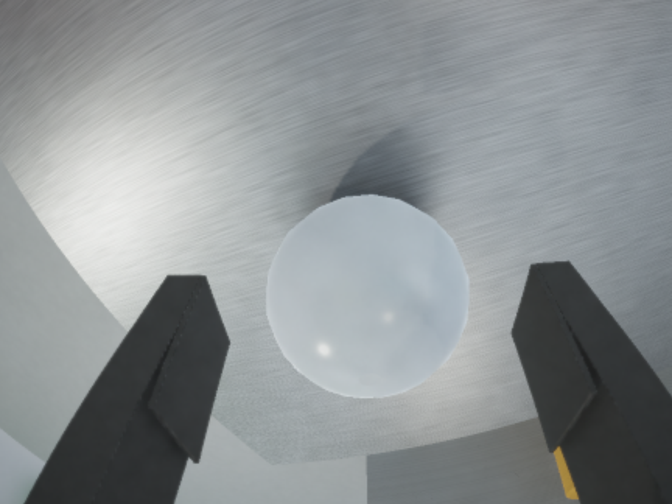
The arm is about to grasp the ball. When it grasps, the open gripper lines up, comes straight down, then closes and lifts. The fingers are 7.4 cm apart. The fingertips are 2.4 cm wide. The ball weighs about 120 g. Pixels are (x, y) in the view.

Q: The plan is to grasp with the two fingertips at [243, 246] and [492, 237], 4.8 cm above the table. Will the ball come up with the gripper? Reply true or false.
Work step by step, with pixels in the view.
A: Way in: clear.
The fingers overlap it by 1.8 cm from their tips.
They meet a corner or a slope.
That's too steep for friction to hold.
Answer: false
